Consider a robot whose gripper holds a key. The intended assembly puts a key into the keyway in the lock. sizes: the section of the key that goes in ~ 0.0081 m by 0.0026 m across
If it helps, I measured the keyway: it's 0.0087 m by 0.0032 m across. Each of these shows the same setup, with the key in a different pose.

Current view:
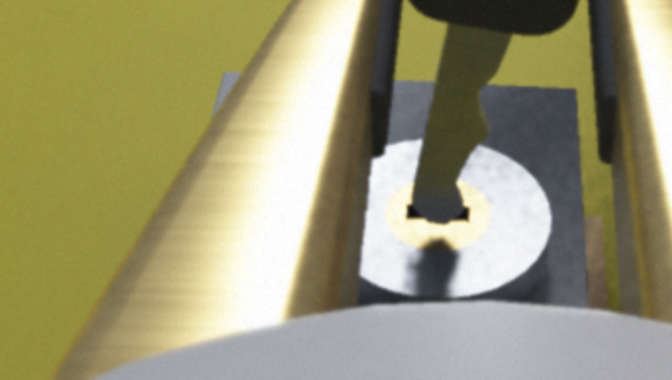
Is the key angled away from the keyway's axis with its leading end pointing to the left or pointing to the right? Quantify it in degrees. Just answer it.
8 degrees left
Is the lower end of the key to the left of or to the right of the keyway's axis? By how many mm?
0.1 mm left
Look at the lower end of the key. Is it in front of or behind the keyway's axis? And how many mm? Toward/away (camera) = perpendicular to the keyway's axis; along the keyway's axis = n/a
3.3 mm in front
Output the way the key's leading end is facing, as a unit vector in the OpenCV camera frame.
[-0.19, 0.85, 0.50]

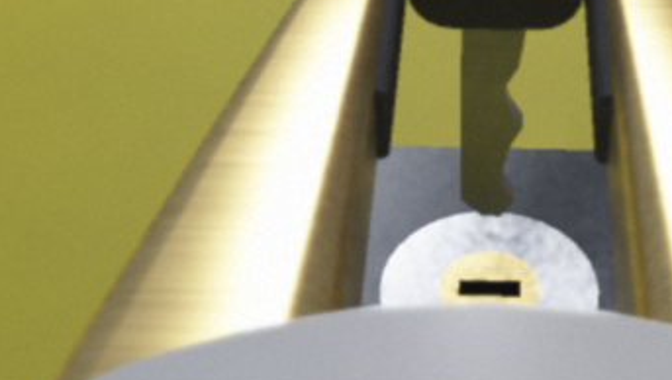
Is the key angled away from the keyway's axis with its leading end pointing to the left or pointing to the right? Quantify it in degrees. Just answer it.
0 degrees
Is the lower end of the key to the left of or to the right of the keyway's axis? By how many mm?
0.0 mm
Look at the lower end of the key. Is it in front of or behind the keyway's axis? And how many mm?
0.0 mm
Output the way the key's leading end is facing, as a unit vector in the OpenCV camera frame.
[-0.01, 0.83, 0.56]

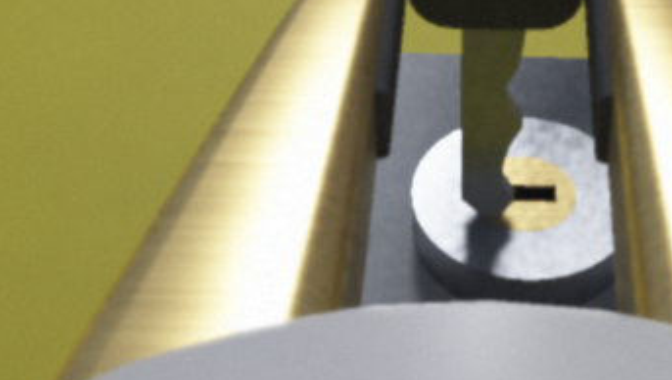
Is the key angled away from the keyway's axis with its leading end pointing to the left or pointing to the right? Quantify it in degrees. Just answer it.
2 degrees right
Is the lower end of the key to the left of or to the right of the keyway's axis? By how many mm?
4.3 mm left
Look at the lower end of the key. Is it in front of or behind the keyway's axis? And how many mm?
3.7 mm in front
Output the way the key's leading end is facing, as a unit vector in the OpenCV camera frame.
[-0.01, 0.83, 0.56]

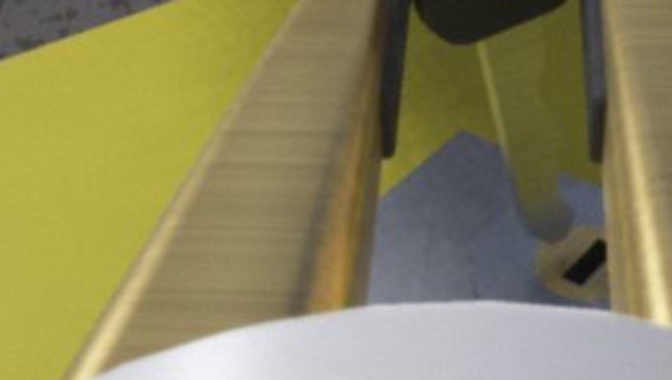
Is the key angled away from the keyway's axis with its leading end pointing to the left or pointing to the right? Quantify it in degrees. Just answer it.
8 degrees right
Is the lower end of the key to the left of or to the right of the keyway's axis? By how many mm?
4.3 mm left
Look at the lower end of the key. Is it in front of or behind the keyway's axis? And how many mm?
2.2 mm behind
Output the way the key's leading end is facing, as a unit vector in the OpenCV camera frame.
[0.20, 0.89, 0.40]

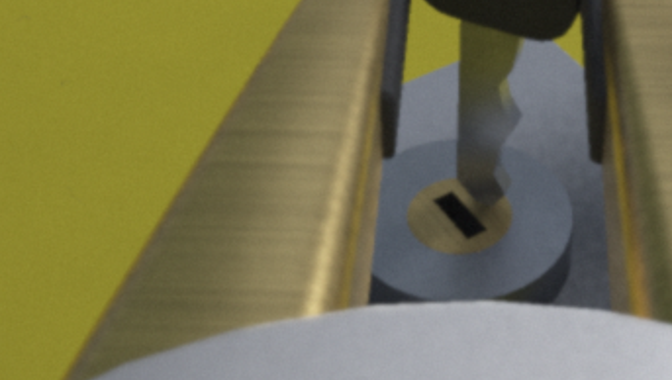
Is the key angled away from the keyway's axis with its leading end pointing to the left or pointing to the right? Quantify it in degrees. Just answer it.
2 degrees left
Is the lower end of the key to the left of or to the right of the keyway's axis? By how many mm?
3.7 mm right
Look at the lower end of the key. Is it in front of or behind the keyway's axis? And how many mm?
2.2 mm behind
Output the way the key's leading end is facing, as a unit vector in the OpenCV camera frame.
[-0.03, 0.79, 0.62]

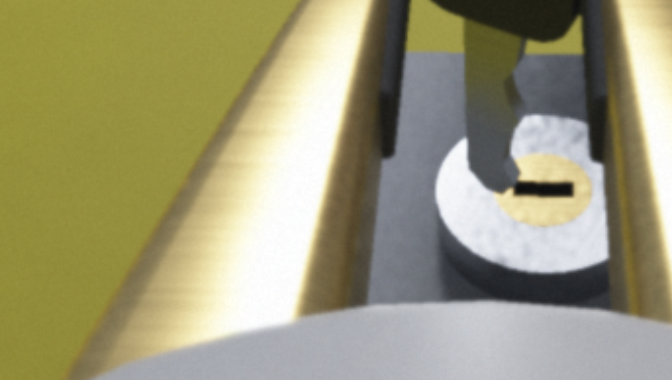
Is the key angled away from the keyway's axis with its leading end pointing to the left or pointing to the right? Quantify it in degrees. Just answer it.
0 degrees
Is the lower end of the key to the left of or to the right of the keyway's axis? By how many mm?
6.2 mm left
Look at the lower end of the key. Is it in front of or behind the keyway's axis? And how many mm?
6.1 mm in front
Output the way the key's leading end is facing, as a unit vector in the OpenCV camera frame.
[0.01, 0.75, 0.66]
